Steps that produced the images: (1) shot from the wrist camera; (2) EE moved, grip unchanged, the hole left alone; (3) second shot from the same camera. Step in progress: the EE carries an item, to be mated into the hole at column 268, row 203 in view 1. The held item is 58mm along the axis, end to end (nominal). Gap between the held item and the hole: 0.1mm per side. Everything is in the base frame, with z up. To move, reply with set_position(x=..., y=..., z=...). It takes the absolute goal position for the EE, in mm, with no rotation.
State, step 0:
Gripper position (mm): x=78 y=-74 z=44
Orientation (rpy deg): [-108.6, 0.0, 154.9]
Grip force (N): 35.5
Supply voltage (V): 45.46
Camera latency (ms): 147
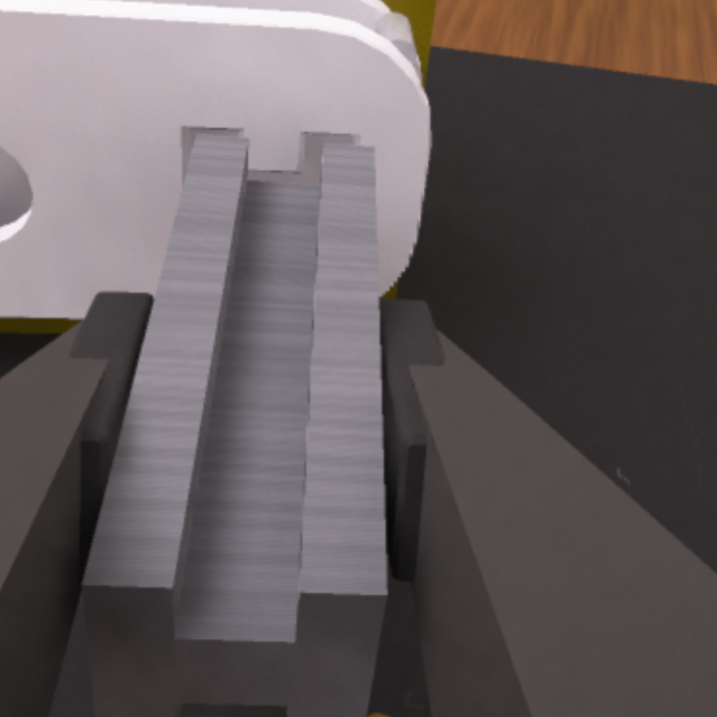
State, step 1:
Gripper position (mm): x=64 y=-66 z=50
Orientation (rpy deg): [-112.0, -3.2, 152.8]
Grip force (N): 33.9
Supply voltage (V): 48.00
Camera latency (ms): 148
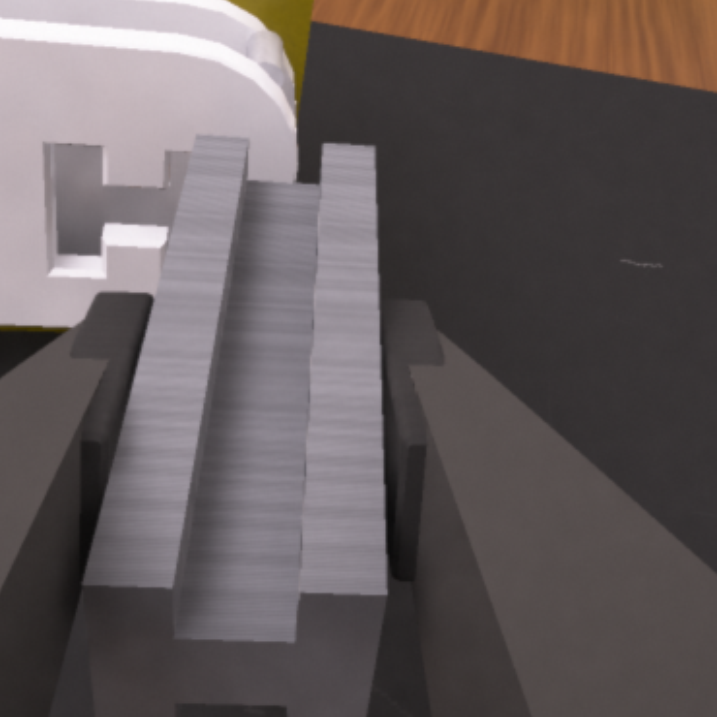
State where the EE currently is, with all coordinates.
x=64 y=-66 z=50
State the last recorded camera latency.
148 ms
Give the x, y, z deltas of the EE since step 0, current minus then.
x=-14 y=8 z=6
